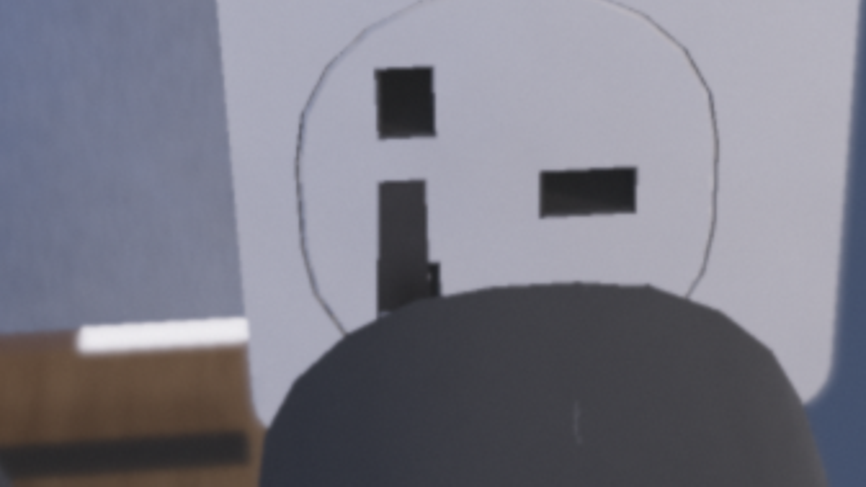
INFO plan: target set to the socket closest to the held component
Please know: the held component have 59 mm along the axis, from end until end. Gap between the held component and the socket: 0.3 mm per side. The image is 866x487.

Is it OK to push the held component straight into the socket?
Yes. It's lined up and straight, so push it straight in.
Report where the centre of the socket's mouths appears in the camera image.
[509, 196]
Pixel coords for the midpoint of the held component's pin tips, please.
[517, 306]
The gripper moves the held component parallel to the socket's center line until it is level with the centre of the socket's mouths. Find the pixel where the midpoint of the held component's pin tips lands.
[506, 197]
